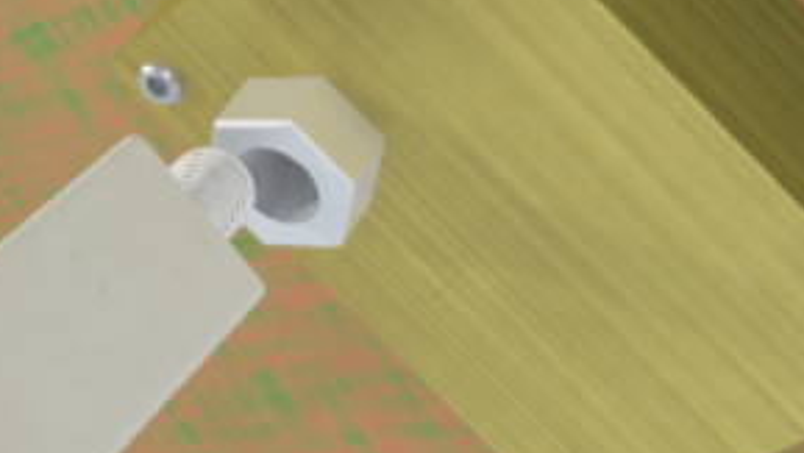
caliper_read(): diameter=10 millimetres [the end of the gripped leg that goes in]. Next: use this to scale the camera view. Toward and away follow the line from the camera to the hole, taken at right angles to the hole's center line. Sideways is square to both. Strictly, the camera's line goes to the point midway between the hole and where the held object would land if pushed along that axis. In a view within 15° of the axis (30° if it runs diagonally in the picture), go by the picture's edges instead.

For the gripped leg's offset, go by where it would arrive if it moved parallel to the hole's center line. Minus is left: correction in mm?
5.4 mm

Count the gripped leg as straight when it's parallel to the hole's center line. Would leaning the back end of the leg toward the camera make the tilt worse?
Yes
